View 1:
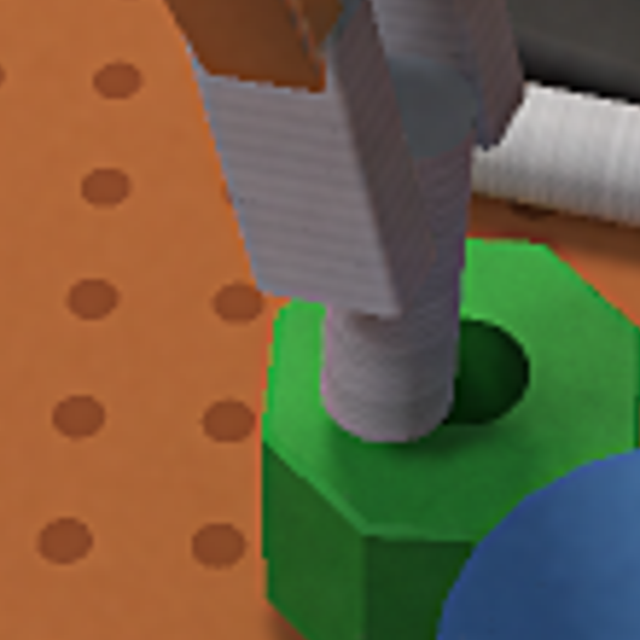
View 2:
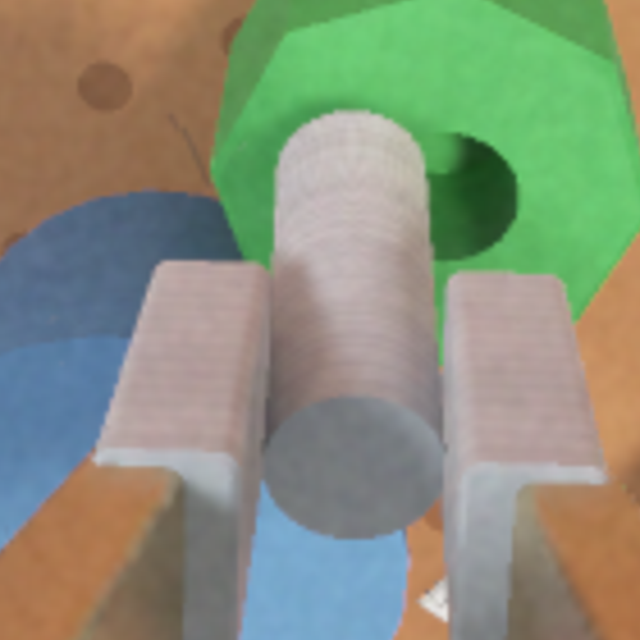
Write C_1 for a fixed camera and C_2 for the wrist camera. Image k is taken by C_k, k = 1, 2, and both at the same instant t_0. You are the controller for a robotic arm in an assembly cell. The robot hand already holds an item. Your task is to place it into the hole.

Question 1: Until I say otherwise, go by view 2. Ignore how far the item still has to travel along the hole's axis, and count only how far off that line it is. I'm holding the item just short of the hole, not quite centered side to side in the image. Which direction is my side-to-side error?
Leftward.
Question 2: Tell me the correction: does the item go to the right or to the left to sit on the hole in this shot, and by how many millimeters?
To the right, 9.3 millimeters
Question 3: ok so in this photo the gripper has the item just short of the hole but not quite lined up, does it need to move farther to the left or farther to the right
farther to the right
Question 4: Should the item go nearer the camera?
No
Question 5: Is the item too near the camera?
Yes
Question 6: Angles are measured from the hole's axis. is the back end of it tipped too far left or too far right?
right
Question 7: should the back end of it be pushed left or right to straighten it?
left
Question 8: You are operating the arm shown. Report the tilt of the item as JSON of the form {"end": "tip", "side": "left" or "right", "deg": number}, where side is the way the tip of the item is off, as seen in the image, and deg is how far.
{"end": "tip", "side": "left", "deg": 1.8}
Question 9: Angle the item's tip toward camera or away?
away
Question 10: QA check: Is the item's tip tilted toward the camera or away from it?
The tip is tilted 1.7° toward the camera.
